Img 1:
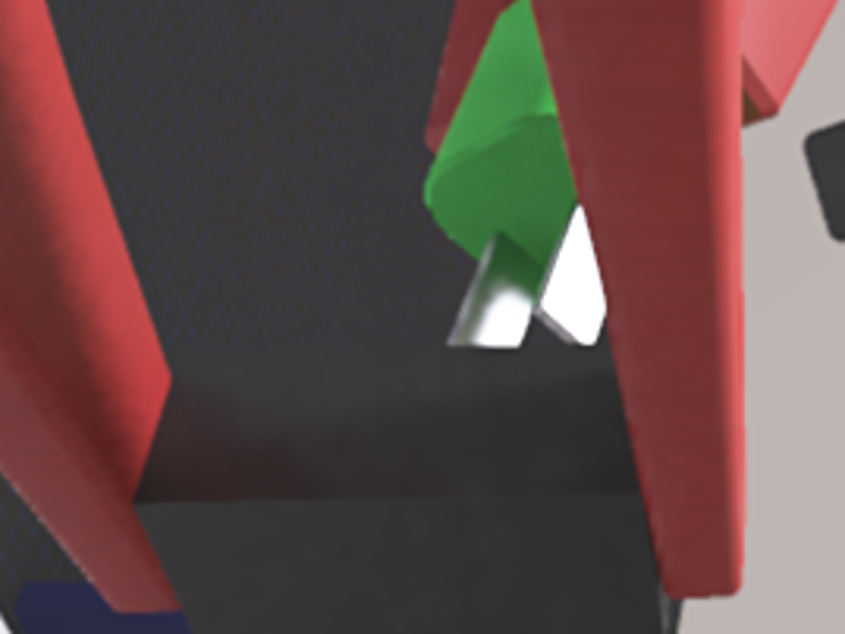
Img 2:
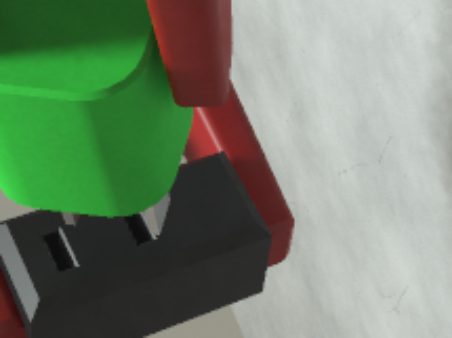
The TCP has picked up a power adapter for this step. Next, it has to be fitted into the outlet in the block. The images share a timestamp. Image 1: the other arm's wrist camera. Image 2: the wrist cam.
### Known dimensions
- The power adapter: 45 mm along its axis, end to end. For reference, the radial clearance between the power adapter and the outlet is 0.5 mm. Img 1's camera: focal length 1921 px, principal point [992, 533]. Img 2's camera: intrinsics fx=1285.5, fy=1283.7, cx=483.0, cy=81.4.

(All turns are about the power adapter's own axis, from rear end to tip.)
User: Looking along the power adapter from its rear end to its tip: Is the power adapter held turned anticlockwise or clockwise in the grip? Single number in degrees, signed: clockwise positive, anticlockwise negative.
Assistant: 8.7
